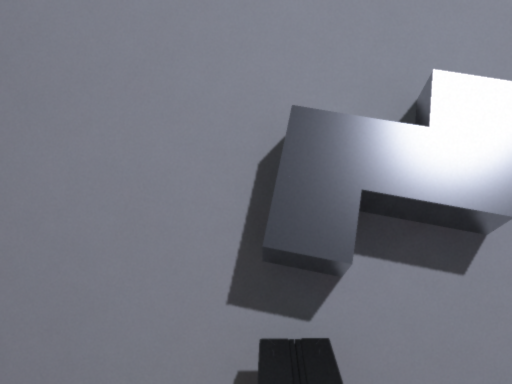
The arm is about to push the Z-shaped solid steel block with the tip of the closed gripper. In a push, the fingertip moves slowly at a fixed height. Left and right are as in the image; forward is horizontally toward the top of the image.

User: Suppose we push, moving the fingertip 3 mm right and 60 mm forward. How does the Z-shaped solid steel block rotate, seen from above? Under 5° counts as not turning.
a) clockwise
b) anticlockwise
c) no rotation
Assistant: a

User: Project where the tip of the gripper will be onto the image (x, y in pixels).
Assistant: [297, 181]

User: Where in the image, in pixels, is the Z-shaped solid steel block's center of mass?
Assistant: [389, 169]

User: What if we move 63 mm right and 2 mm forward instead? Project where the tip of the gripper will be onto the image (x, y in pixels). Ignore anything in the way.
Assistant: [498, 350]
